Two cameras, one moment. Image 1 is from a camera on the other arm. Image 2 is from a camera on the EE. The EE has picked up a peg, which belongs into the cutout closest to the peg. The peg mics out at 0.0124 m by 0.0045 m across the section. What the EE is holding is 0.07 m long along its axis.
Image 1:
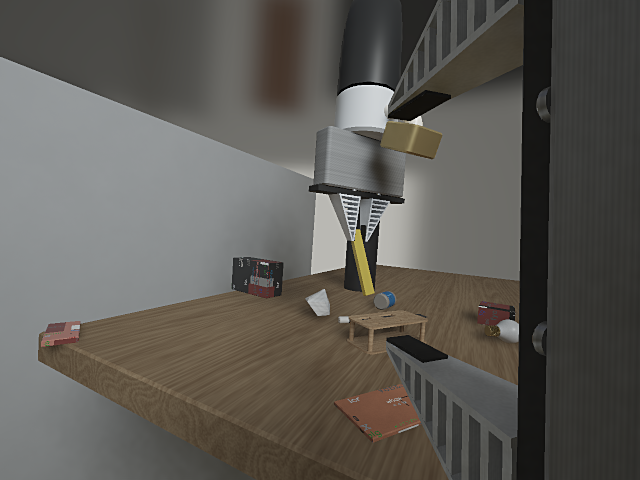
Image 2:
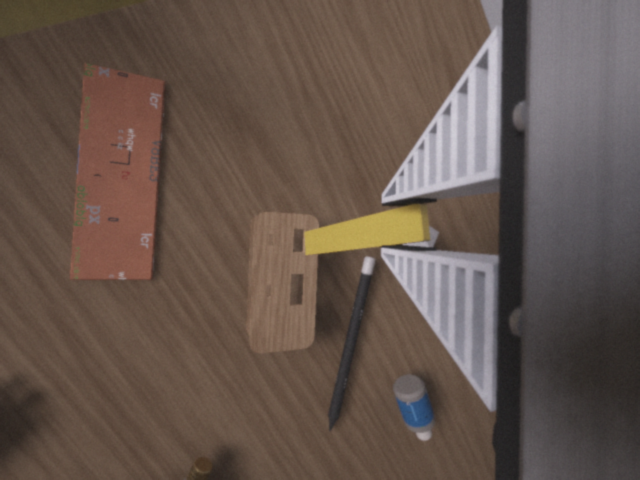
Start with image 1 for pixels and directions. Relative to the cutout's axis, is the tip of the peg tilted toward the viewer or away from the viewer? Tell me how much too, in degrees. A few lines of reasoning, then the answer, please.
If it were straight, the peg would be seen about 79° from end-on
It's seen about 85° from end-on
Its rear end leans 85 - 79 = 6° away from the viewer, so its tip points toward the viewer
Answer: toward, 6 degrees

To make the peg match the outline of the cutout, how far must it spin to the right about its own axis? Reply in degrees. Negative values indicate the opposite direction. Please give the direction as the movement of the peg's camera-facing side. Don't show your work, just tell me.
-2

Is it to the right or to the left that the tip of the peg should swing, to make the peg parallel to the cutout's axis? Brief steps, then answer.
Tip at (368, 294)
50 mm back along its center line: (358, 248)
If it were straight, that would be at (372, 247)
The difference has a component of 13.9 px to the left
At about 0.95 px/mm, that's 13.9 / 0.95 = 14.6 mm
Its rear end leans asin(14.6 / 50) = 17° that way, so its tip points to the right
Answer: left
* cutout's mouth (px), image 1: (365, 318)
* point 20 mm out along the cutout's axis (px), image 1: (367, 299)
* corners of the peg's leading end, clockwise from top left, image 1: (363, 296), (371, 293), (374, 293), (366, 295)
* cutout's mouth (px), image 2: (299, 240)
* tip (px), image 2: (308, 243)
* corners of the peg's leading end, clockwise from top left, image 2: (304, 232), (311, 232), (312, 254), (305, 255)
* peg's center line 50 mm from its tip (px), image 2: (377, 230)
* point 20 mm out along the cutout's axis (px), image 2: (308, 242)
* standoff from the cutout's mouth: 25.6 mm
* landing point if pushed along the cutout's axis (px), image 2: (296, 241)
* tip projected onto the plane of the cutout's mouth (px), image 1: (367, 318)
